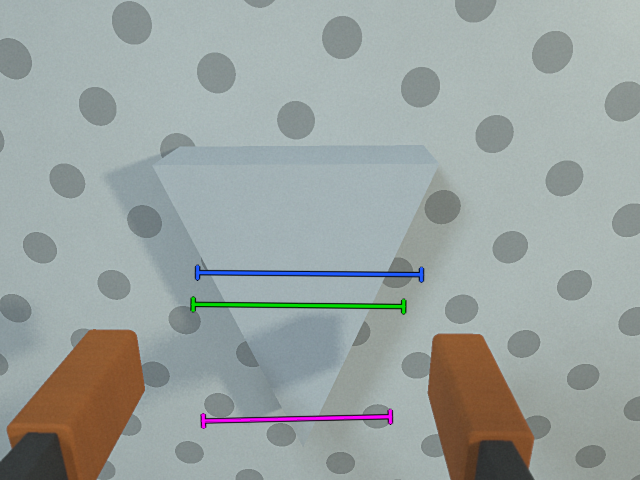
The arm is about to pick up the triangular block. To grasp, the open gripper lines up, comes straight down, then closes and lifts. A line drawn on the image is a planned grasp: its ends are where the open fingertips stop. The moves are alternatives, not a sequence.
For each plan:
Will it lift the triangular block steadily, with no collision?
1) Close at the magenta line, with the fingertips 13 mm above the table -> Yes.
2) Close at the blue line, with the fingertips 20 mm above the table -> Yes.
